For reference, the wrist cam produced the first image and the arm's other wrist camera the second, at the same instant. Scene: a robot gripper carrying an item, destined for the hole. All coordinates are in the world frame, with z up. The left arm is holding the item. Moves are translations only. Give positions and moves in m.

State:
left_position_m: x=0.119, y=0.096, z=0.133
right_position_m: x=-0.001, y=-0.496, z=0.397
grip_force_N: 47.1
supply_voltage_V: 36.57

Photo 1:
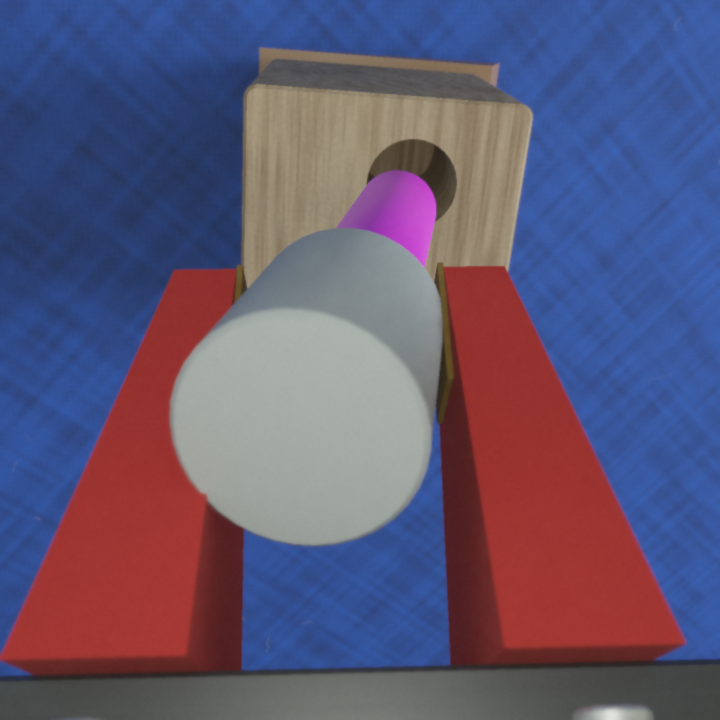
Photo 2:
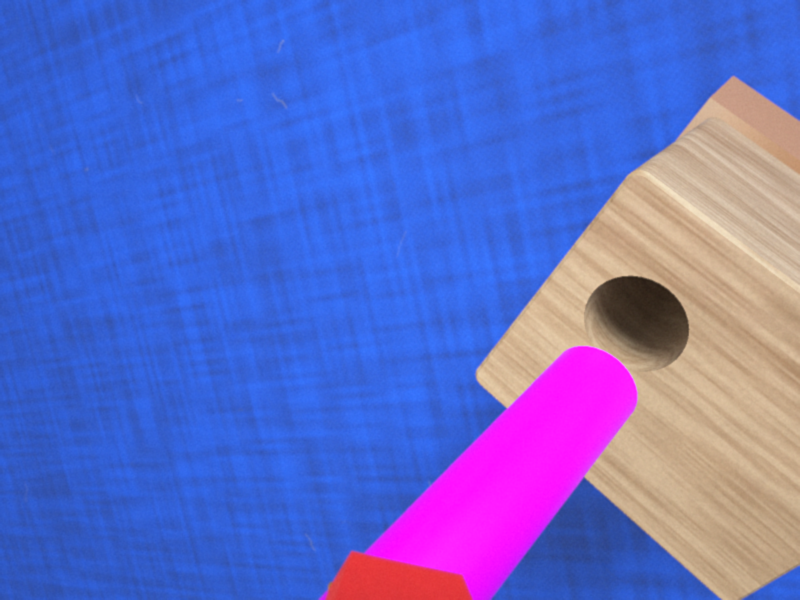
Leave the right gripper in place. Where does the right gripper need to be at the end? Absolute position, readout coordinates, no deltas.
x=-0.001, y=-0.496, z=0.397
